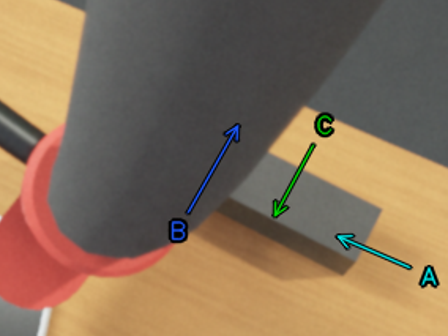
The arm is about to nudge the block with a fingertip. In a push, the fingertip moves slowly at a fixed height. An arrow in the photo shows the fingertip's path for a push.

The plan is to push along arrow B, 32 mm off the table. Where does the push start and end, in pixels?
From (188, 212) to (237, 126)

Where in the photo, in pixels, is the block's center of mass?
(286, 206)

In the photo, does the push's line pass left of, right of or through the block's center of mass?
Left of it

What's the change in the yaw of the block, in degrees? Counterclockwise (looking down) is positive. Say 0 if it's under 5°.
-44
